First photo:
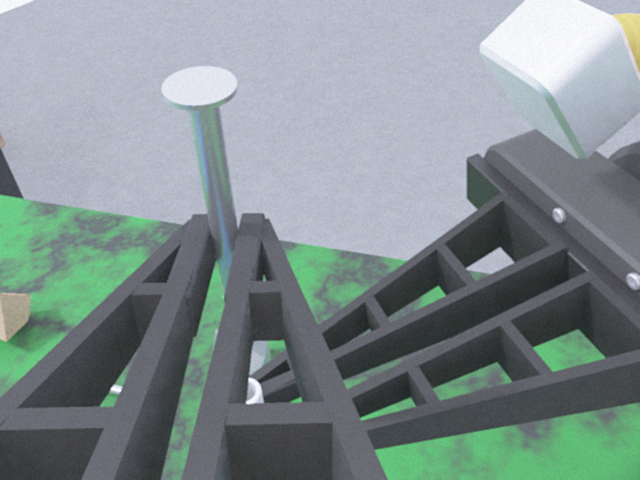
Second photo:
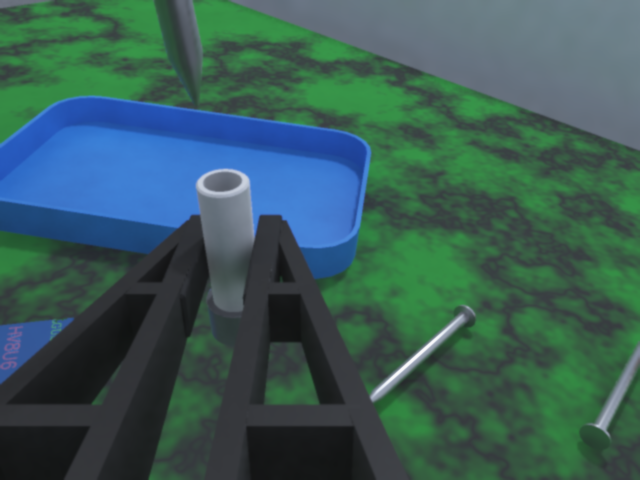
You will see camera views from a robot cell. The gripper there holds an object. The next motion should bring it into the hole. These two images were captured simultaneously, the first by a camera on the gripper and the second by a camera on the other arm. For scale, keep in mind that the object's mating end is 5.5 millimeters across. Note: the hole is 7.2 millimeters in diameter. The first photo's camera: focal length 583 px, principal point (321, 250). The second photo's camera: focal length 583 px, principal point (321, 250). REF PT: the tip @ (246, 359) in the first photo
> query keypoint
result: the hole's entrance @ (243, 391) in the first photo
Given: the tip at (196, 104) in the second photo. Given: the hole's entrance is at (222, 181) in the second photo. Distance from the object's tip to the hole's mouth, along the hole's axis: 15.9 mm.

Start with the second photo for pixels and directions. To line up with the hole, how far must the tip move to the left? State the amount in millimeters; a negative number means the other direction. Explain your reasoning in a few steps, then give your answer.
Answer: Tip at (196, 104), hole at (222, 181)
Gap along the axis ≈ 15.9 mm
Pushed straight in, it lands at (208, 188)
Its miss has a component of 14.7 px to the left
Scale that way ≈ 5.59 px/mm
Offset = 14.7 / 5.59 = 2.6 mm
Answer: -2.6
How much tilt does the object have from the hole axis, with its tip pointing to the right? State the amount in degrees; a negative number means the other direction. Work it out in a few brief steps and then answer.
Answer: Tip at (196, 104)
10 mm back along its center line: (182, 43)
If it were straight, that would be at (188, 43)
The difference has a component of 5.5 px to the left
At about 6.69 px/mm, that's 5.5 / 6.69 = 0.8 mm
Its back end leans asin(0.8 / 10) = 5° that way, so its tip points to the right
Answer: +5
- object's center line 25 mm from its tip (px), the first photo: (236, 297)
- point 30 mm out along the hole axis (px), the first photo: (228, 319)
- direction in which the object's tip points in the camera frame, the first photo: [0.00, 0.69, 0.72]
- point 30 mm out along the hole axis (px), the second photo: (201, 10)
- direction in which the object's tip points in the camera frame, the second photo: [0.08, 0.78, 0.62]
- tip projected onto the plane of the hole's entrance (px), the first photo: (253, 394)
